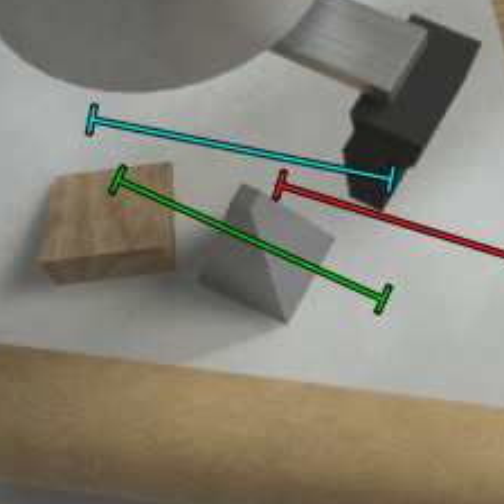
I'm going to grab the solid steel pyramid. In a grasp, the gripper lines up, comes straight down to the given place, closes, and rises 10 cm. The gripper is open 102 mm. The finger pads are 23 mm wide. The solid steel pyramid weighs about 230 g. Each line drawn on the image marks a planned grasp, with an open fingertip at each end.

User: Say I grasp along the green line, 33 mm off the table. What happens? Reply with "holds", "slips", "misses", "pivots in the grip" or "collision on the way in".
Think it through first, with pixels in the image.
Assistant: Open fingertips: (117, 179) and (383, 299)
Way in: clear.
The fingers overlap it by 20 mm from their tips.
Width at the pads: 17 mm
Once gripped, the pads press on it about 15° from head-on.
Weight: about 230 g
Center of mass: (261, 242), 2 mm horizontally from the middle of where it's gripped
The pads can hold that.
Answer: holds
